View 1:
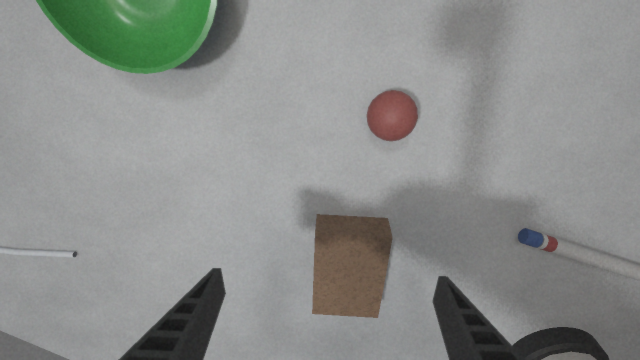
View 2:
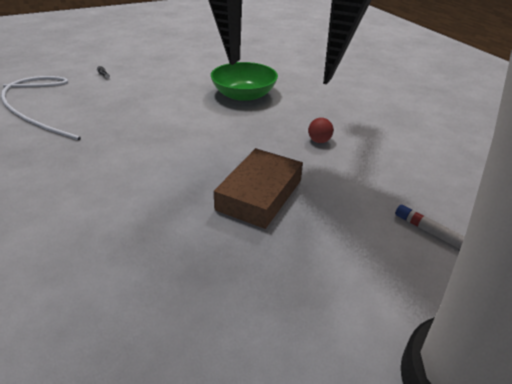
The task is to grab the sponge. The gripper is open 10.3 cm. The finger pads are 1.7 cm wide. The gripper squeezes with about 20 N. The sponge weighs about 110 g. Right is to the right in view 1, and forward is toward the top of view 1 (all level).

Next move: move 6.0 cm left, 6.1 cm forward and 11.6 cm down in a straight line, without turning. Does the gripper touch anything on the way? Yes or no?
Yes
